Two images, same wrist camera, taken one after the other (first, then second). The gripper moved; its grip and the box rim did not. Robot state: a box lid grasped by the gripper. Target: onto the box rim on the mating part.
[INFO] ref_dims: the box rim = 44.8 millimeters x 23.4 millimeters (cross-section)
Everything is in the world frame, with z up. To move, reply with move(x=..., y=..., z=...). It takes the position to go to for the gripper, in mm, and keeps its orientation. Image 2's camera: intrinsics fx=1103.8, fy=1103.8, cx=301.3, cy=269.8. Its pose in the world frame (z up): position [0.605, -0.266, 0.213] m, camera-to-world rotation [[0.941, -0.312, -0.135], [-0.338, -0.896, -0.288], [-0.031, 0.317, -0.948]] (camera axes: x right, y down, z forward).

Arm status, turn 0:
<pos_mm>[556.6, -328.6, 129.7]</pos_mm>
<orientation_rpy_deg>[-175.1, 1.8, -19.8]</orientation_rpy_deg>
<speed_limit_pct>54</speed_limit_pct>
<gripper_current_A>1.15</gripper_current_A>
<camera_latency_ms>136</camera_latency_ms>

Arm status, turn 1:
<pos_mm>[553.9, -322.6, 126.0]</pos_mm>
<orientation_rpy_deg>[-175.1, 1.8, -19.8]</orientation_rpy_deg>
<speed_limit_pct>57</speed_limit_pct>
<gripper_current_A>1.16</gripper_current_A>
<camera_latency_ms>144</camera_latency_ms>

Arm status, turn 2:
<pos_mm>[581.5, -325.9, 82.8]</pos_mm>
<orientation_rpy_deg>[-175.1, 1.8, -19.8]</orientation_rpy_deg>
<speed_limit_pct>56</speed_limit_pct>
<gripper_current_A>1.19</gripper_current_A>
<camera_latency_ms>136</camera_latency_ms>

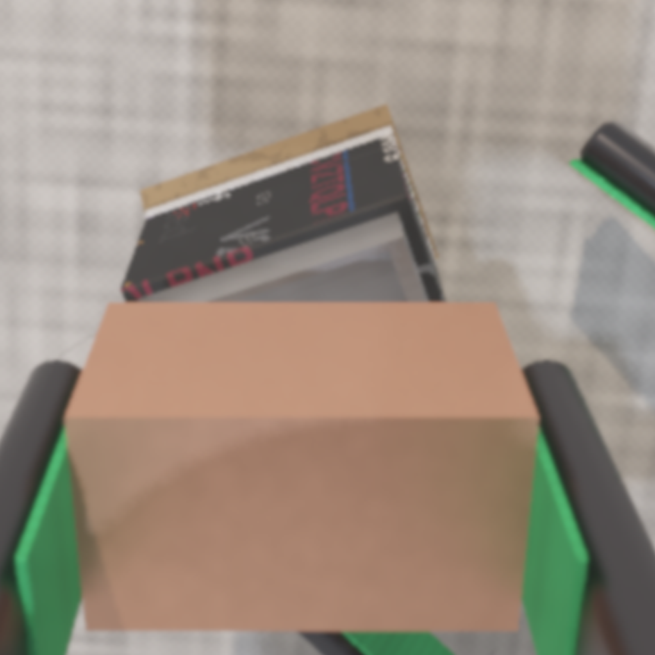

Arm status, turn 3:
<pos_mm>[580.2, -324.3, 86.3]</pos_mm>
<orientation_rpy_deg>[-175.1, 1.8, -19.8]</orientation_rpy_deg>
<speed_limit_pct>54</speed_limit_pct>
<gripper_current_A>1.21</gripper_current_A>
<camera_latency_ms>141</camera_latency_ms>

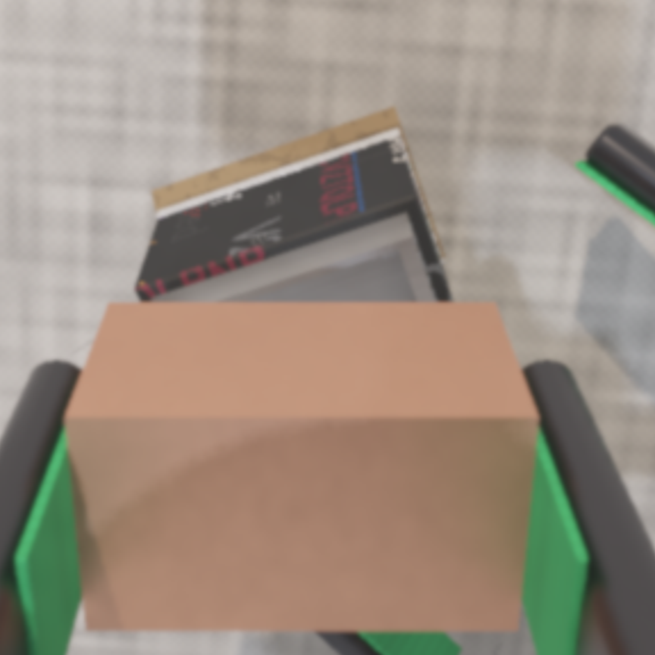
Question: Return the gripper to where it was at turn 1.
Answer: move(x=553.9, y=-322.6, z=126.0)
